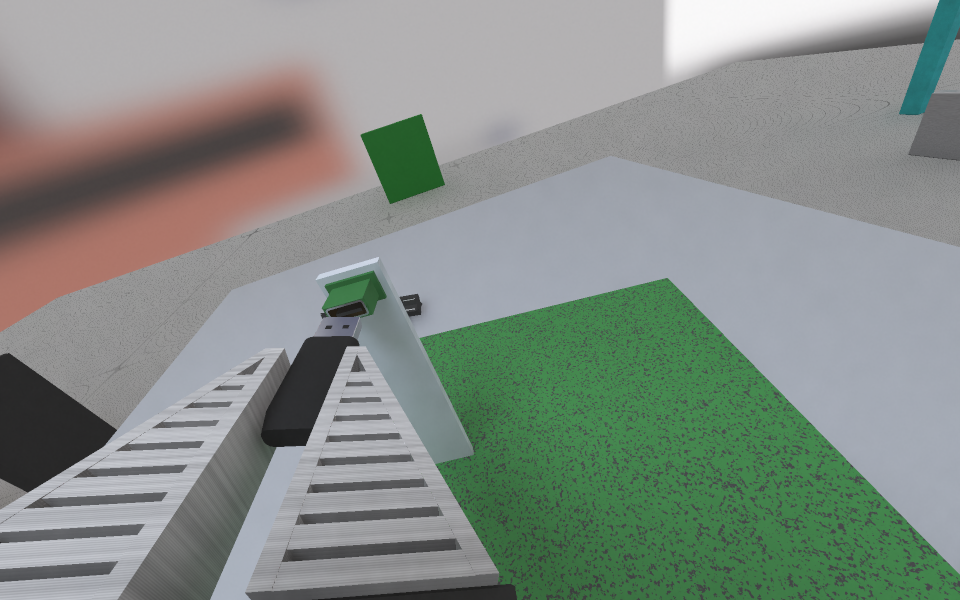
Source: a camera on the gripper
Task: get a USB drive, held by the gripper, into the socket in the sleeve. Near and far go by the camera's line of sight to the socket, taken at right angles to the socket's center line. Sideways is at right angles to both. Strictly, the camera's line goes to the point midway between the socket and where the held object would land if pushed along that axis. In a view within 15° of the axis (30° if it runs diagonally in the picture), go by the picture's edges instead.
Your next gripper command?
Roll the USB drive 18 deg anticlockwise, as seen from its rear end. Then push it straight in.
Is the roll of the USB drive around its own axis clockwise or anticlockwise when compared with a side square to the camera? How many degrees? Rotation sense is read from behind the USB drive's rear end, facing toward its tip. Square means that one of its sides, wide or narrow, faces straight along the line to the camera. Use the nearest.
Anticlockwise, 27 deg
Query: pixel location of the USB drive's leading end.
(343, 322)
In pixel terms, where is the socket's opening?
(347, 311)
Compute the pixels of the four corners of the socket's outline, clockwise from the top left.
(327, 310), (360, 301), (367, 312), (334, 322)
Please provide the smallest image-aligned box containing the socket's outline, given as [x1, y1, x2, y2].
[327, 301, 367, 322]
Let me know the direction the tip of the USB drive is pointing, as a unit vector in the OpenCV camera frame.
[-0.08, -0.54, 0.84]
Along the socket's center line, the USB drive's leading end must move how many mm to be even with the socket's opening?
6 mm
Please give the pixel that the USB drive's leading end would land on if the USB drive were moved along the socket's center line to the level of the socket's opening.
(347, 311)
